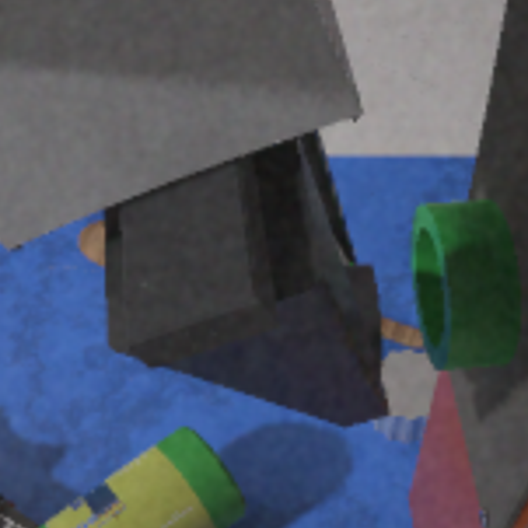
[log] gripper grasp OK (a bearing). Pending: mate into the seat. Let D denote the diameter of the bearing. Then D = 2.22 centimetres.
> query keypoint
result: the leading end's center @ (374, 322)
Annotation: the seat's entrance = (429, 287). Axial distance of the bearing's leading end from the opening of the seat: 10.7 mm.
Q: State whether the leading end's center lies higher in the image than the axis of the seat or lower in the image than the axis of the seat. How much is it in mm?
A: 5.4 mm lower

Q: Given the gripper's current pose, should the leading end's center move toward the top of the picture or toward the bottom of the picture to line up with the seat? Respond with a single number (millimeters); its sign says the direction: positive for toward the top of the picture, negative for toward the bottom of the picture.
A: 5.4

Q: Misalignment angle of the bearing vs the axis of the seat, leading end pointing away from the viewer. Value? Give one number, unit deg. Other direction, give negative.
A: -2

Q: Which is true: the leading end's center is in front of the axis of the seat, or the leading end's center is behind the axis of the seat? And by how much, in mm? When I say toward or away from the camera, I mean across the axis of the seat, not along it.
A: Hard to tell from this view: somewhere between 0.0 mm and 14.0 mm behind. A closer look or another angle would help.

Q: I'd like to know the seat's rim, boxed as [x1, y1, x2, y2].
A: [415, 227, 444, 347]

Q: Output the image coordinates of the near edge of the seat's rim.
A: (442, 285)

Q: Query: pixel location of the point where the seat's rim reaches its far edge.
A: (417, 289)

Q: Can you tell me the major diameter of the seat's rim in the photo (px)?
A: 120

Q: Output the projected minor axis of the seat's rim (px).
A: 25

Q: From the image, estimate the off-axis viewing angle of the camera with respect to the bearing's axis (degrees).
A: 83

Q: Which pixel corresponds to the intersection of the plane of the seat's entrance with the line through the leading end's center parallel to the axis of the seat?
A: (429, 316)
